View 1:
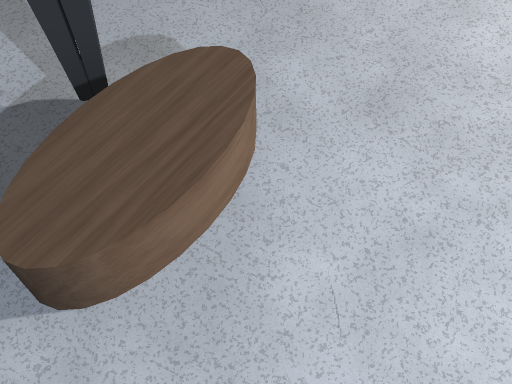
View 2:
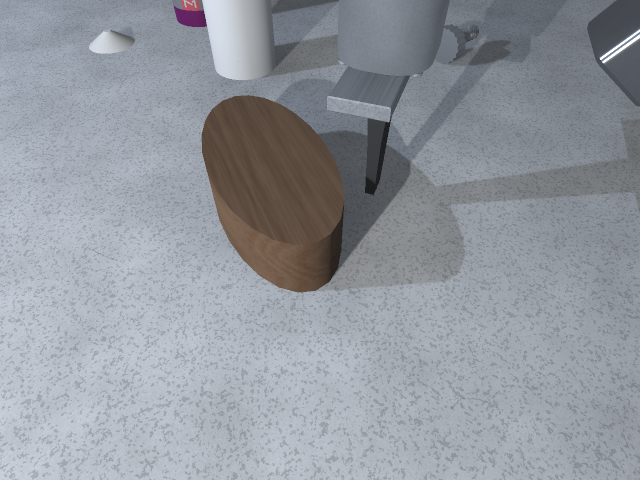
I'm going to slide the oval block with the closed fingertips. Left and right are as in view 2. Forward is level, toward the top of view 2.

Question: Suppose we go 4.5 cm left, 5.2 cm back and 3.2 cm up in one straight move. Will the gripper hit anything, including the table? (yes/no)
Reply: yes
